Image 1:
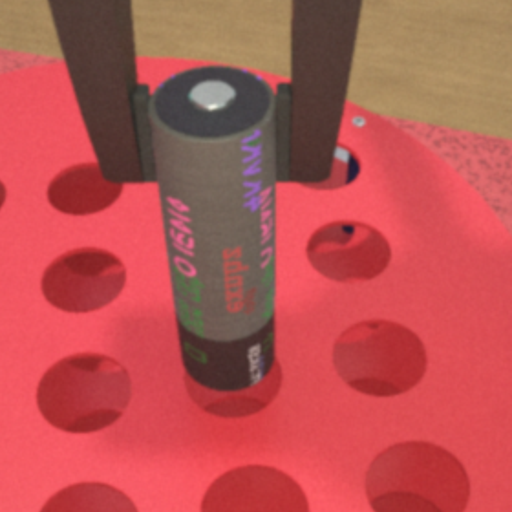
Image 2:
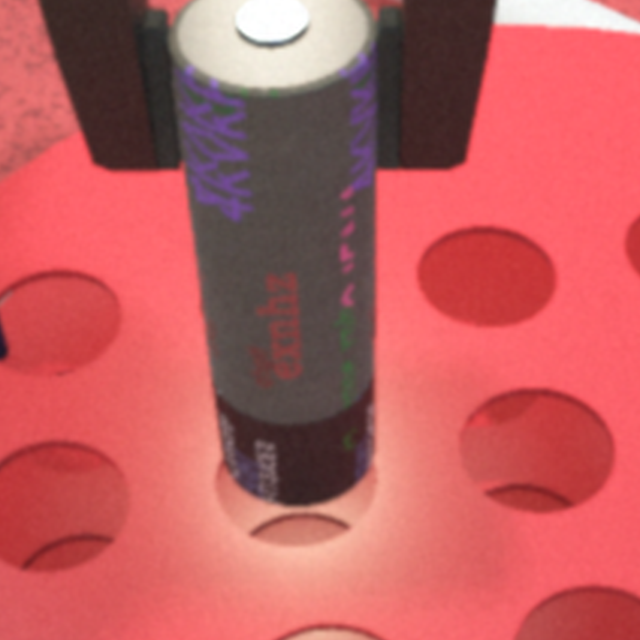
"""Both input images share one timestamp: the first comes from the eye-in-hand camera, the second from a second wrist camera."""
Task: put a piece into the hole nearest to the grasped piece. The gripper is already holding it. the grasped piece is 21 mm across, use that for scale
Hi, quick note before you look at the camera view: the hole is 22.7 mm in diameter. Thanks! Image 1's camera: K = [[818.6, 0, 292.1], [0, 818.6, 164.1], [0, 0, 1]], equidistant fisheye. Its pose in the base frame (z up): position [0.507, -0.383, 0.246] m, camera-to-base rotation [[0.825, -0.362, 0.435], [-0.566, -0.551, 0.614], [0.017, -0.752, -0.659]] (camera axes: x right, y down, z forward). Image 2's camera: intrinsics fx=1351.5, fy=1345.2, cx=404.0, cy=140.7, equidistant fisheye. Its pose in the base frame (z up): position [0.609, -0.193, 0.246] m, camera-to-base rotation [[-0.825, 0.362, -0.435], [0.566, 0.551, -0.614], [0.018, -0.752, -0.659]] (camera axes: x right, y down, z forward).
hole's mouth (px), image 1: (233, 376)
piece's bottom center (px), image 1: (228, 353)
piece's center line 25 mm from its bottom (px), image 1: (223, 280)
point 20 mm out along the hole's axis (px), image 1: (229, 323)
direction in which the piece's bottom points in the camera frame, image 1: [-0.02, 0.75, 0.66]
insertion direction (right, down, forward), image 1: [-0.02, 0.75, 0.66]
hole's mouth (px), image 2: (296, 479)
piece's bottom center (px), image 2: (298, 445)
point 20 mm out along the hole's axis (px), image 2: (289, 393)
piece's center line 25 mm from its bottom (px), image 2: (290, 326)
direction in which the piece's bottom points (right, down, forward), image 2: [-0.02, 0.75, 0.66]
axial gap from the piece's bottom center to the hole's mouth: 8.7 mm
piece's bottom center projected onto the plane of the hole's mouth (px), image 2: (301, 481)
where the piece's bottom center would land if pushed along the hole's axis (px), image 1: (229, 375)
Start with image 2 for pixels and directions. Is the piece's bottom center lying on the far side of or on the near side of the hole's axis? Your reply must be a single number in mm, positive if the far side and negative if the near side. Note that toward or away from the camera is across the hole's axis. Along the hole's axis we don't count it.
-0.4
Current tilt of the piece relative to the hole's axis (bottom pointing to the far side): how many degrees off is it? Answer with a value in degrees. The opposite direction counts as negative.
0
